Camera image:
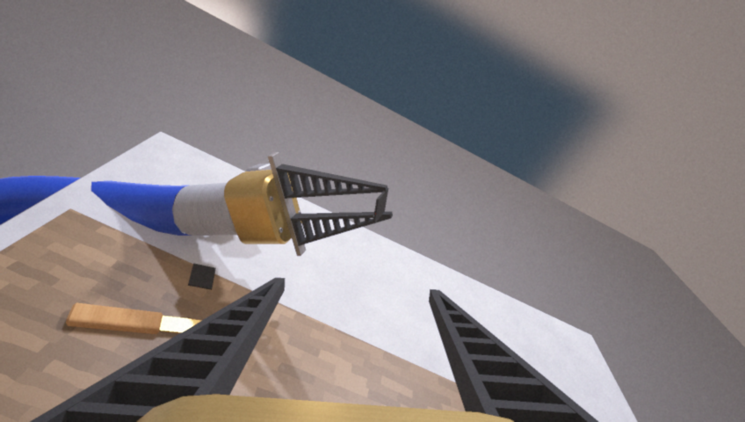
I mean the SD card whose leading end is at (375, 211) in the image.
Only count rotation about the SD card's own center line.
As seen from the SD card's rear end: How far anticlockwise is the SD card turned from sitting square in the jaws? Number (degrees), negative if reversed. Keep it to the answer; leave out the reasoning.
18

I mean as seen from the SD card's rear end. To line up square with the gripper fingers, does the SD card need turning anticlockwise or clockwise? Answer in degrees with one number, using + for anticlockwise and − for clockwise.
-18

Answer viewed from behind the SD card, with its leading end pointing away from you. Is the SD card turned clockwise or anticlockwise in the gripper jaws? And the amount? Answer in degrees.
Anticlockwise, 18°

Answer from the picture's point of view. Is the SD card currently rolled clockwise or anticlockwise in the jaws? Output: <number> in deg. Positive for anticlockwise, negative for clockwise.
-18
